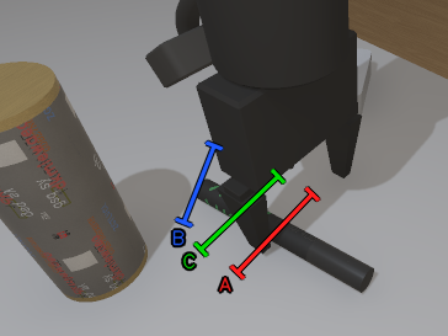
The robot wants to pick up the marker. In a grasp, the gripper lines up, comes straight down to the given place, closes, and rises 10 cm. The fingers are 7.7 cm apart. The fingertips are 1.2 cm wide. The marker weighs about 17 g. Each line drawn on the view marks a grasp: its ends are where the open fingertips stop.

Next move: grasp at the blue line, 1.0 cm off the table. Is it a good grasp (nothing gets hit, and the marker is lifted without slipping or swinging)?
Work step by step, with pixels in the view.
Open fingertips: [183, 222] and [214, 145]
Way in: clear.
The fingers overlap it by 0.6 cm from their tips.
They only catch its edge, so the first finger pushes it aside.
Answer: No.
